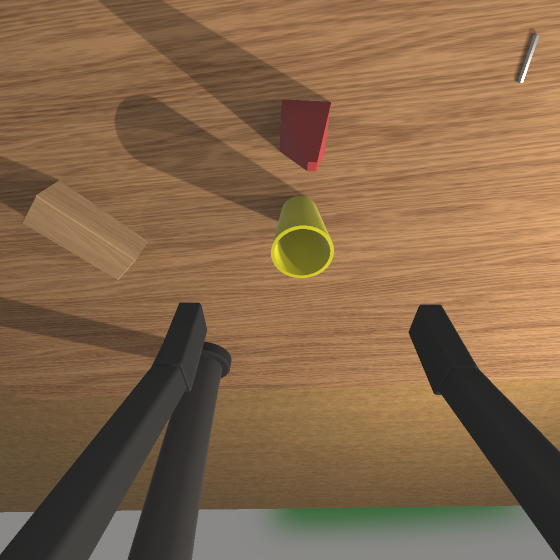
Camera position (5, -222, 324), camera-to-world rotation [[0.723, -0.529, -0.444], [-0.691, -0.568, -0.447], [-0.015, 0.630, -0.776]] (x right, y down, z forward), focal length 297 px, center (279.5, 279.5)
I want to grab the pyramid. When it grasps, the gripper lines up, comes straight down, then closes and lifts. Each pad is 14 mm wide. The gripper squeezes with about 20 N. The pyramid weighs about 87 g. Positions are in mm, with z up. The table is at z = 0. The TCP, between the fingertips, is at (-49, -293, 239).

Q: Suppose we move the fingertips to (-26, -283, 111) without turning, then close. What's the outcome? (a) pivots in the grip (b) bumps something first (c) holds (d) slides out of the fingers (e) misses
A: c

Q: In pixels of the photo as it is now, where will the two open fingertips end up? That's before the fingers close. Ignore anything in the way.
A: (251, 159) and (374, 159)
